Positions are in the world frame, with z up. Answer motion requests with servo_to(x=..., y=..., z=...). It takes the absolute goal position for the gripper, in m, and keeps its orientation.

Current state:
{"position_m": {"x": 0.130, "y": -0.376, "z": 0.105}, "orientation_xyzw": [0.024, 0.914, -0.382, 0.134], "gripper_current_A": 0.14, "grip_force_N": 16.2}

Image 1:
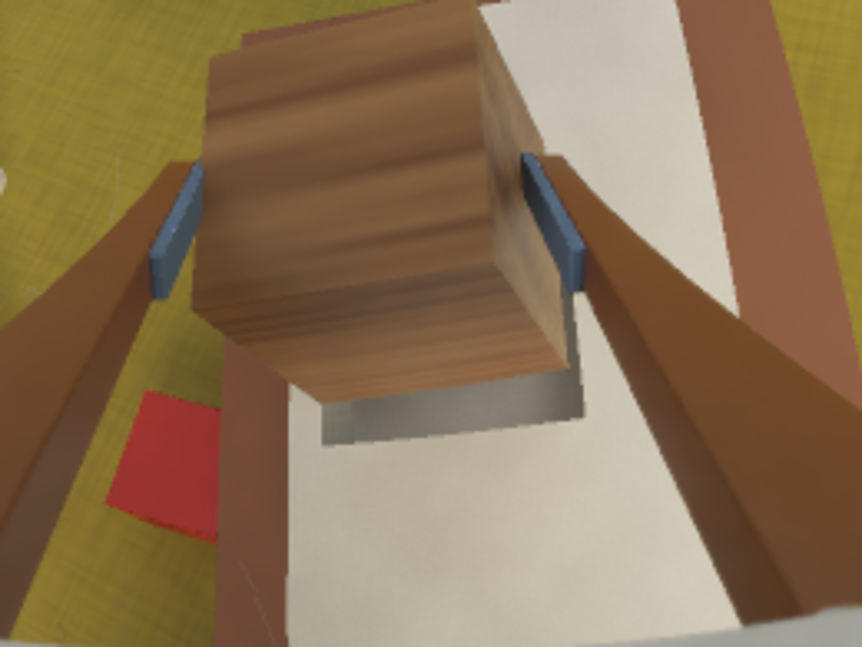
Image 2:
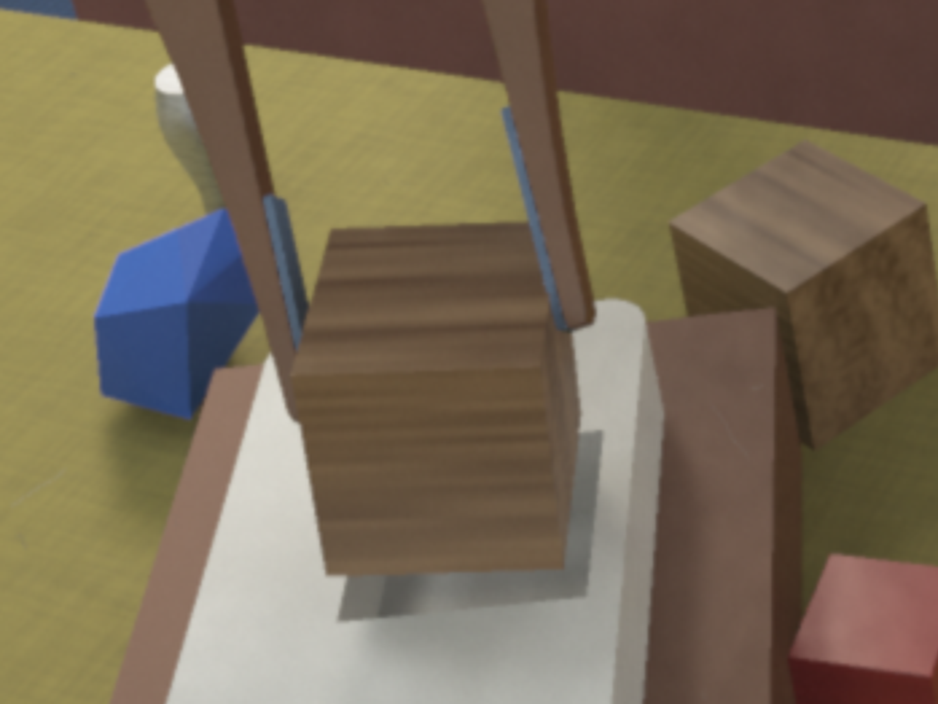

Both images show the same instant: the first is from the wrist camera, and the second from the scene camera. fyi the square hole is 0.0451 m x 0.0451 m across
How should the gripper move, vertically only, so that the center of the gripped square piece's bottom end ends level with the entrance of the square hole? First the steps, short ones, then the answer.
Now at {"x": 0.130, "y": -0.376, "z": 0.105}
Move by {"x": 0.000, "y": 0.000, "z": -0.010}
x: 0.130 + 0.000 = 0.130
y: -0.376 + 0.000 = -0.376
z: 0.105 - 0.010 = 0.095
Final answer: servo_to(x=0.130, y=-0.376, z=0.095)
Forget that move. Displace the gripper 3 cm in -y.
servo_to(x=0.130, y=-0.406, z=0.105)
